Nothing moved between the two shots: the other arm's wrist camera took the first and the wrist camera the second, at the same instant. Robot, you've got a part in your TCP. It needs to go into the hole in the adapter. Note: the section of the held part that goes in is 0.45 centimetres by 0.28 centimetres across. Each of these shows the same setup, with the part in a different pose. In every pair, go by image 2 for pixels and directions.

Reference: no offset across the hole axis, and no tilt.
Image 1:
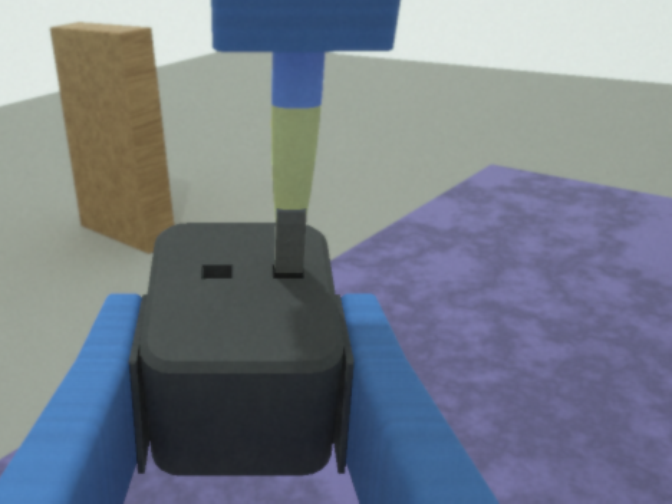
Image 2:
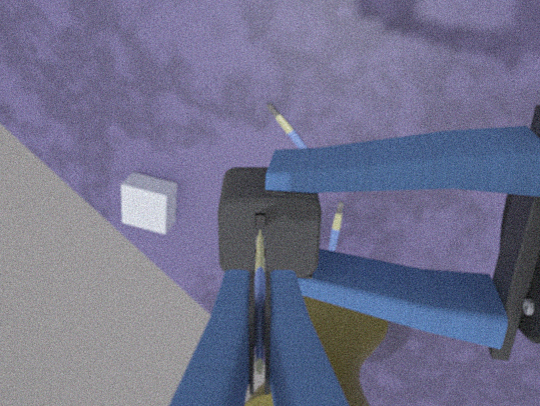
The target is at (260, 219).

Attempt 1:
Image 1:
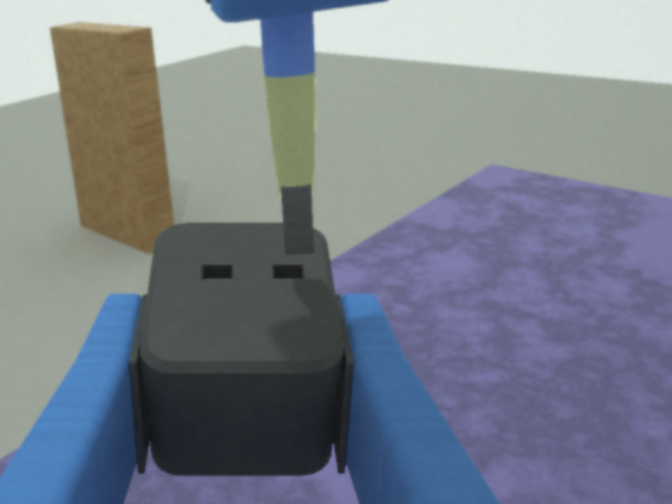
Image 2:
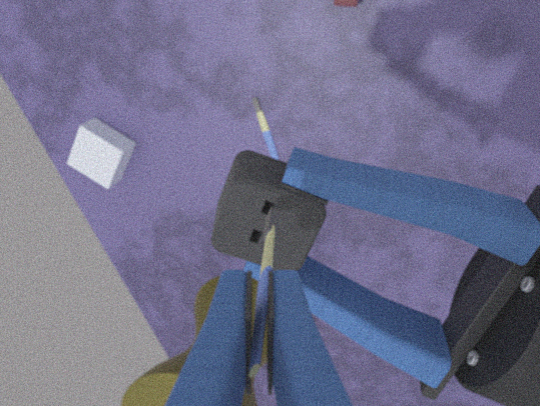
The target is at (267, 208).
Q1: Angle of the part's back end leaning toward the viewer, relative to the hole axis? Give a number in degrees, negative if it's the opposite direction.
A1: -3.4
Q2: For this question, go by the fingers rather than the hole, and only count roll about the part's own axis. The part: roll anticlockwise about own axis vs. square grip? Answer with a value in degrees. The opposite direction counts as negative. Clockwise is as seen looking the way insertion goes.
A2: -20.3
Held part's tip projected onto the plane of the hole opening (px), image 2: (272, 205)
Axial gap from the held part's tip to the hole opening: 0.56 cm

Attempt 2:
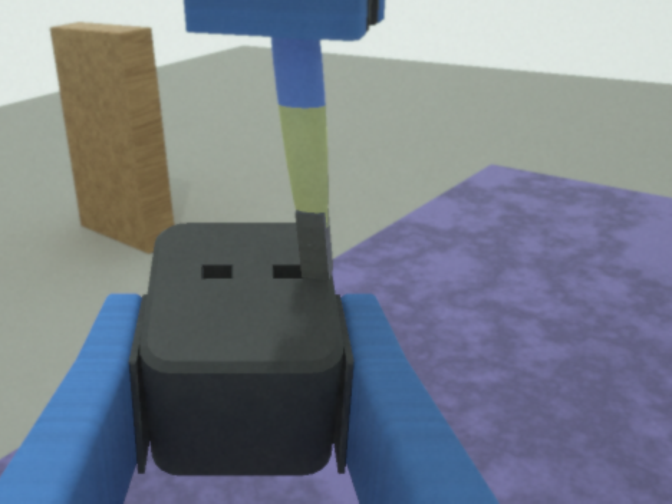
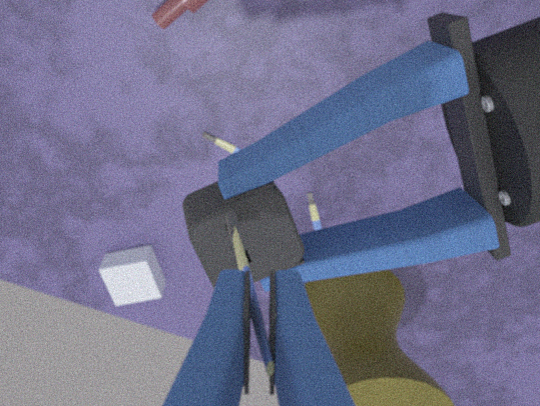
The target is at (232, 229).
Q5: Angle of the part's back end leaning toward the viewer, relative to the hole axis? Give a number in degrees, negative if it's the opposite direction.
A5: -7.4
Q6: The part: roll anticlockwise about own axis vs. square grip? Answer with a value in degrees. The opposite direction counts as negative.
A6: -1.2
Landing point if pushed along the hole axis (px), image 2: (230, 215)
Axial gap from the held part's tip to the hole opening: 0.05 cm
